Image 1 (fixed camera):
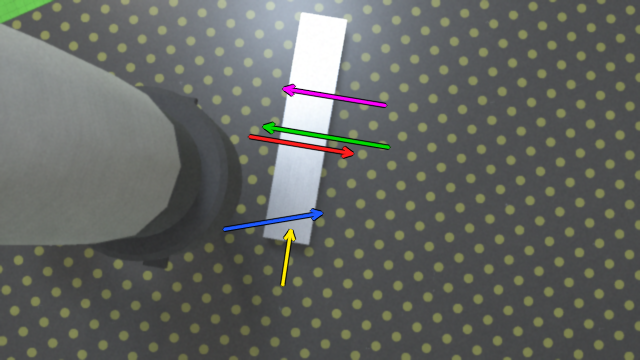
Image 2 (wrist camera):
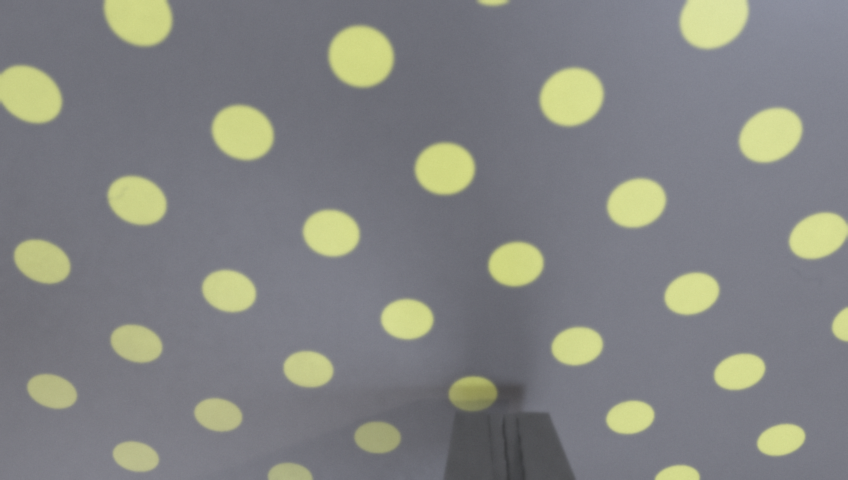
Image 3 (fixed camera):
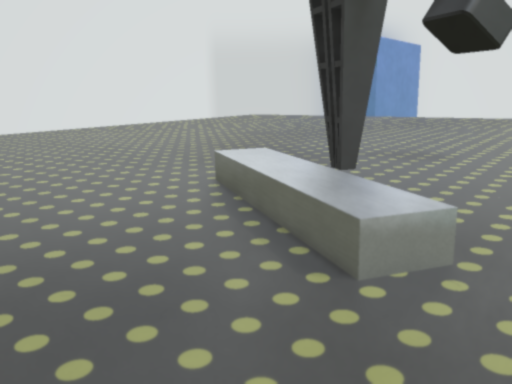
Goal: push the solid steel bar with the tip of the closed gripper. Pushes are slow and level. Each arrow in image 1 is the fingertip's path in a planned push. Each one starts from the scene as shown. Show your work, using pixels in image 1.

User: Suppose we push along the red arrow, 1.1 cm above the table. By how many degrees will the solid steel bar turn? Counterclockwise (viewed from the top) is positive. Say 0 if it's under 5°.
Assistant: Center of mass: (305, 129)
Path: (250, 136) to (351, 153)
Looking along the push, its line passes 1.2 cm right of the center of mass.
Pushing on the right turns it counterclockwise.
Answer: 35

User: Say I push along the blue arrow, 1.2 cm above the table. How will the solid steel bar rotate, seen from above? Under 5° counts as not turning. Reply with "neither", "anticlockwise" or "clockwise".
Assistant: Center of mass: (305, 129)
Path: (224, 229) to (320, 213)
Looking along the push, its line passes 6.0 cm right of the center of mass.
Pushing on the right turns it counterclockwise.
Answer: anticlockwise
